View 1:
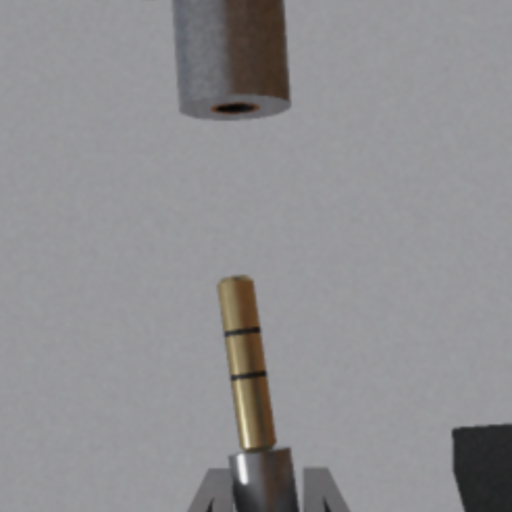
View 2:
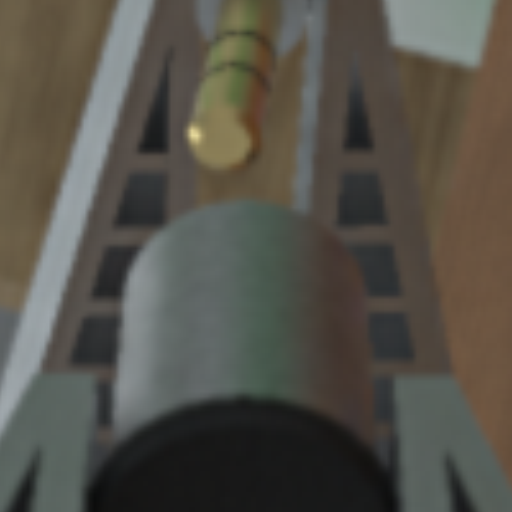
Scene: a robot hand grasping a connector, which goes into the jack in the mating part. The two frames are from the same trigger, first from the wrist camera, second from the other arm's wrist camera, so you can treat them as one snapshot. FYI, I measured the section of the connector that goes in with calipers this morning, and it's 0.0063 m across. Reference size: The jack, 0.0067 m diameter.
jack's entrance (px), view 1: (235, 108)
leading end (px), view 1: (234, 277)
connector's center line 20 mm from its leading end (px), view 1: (251, 393)
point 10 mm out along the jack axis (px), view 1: (239, 167)
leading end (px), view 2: (224, 142)
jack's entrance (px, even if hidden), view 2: (245, 309)
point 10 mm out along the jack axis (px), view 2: (246, 249)
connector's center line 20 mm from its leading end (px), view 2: (243, 51)
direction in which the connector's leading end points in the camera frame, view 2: [-0.01, 0.44, -0.90]
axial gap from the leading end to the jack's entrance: 28.4 mm
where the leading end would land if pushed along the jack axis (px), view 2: (219, 299)
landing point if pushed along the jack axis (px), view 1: (223, 109)
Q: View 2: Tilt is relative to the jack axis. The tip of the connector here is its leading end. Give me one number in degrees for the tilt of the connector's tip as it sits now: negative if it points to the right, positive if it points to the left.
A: +4°
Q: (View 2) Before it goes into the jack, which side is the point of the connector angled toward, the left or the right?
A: It's angled toward the left.
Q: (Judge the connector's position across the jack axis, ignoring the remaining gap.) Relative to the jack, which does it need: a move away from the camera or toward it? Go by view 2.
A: away
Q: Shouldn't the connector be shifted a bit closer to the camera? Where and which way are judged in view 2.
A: No
